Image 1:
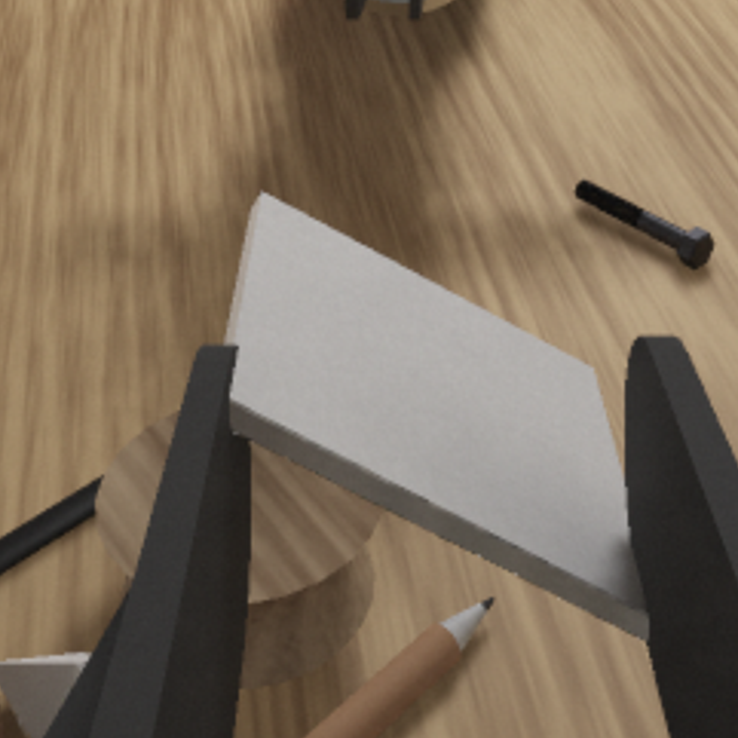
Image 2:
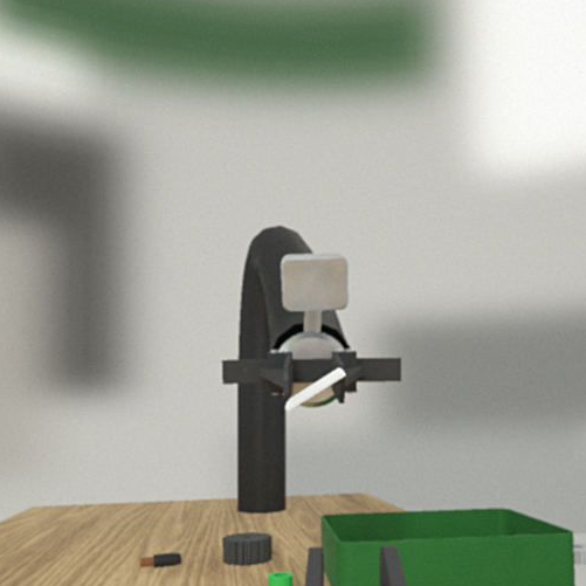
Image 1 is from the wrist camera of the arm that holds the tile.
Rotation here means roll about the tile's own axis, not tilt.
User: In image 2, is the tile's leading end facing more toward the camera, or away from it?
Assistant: Toward
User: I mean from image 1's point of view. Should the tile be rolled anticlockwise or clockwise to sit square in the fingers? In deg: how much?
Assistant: 31 degrees anticlockwise
